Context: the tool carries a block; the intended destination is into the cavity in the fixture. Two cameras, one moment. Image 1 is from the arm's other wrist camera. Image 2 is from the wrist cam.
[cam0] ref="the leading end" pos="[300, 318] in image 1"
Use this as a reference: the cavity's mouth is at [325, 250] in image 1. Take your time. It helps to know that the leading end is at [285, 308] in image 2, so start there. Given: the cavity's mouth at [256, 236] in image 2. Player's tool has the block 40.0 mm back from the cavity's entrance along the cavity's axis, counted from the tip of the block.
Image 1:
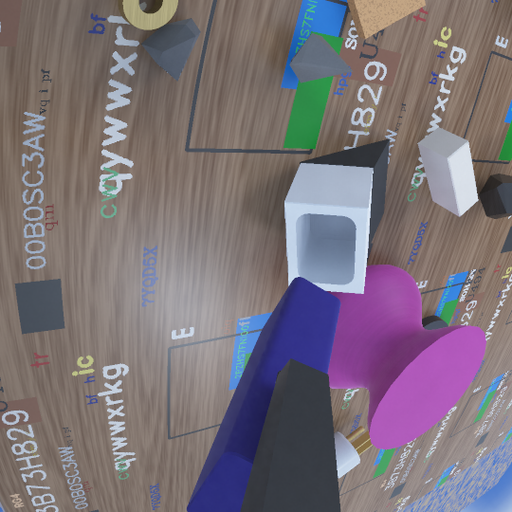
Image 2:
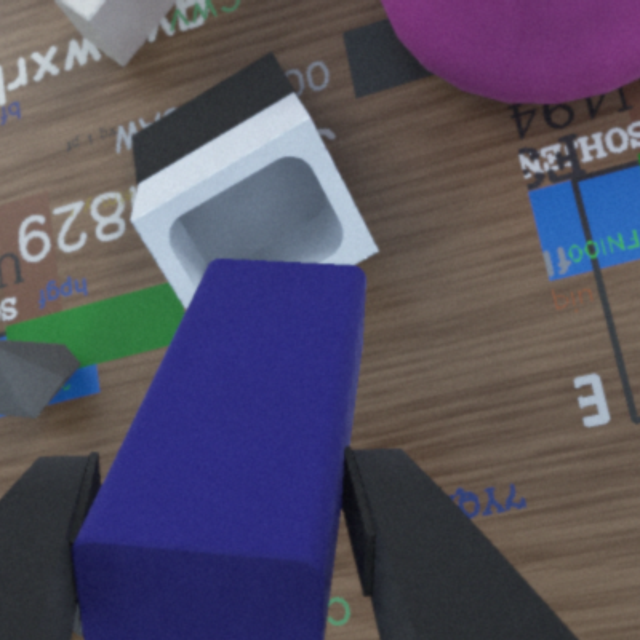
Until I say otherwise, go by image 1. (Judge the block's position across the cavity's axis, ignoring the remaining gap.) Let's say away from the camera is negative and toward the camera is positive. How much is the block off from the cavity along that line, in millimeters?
-2.2 mm
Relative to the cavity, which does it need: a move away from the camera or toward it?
toward
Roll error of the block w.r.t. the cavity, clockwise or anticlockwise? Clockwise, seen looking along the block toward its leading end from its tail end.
Clockwise
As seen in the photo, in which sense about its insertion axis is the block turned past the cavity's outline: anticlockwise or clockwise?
clockwise
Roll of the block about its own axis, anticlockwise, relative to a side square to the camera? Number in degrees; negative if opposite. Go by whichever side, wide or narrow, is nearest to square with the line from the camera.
-13
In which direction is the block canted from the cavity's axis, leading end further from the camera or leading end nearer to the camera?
Further
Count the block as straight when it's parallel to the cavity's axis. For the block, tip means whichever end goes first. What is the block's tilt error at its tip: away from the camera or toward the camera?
The tip is off by 13° away from the camera.
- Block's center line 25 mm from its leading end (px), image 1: [287, 357]
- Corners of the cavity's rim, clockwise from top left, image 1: [295, 212], [356, 216], [353, 286], [298, 281]
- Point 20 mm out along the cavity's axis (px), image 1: [319, 280]
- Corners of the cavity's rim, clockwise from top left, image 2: [158, 228], [300, 145], [352, 244], [215, 320]
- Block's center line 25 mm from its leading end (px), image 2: [266, 372]
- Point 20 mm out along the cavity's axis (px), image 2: [261, 262]
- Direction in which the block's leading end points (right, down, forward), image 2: [0.16, -0.54, 0.83]
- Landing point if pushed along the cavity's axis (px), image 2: [270, 249]
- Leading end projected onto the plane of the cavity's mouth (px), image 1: [316, 252]
